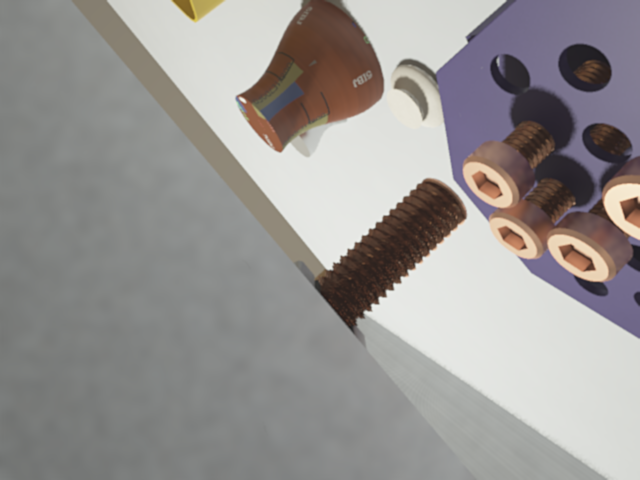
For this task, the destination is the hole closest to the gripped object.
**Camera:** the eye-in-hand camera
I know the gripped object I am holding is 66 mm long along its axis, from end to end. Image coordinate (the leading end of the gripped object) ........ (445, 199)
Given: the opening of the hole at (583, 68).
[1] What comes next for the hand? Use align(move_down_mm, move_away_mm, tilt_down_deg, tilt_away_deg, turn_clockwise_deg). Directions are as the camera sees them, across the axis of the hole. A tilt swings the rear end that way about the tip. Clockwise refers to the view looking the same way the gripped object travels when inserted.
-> align(0.6, 5.2, 0, 0, 0)
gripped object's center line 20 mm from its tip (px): (391, 249)
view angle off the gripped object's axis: 65.7°
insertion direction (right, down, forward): [0.73, -0.67, 0.17]
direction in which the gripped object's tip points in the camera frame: [0.73, -0.66, 0.17]
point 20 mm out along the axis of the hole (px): (540, 110)
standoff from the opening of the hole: 62.8 mm
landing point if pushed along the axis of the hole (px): (593, 56)
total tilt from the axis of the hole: 0.4°
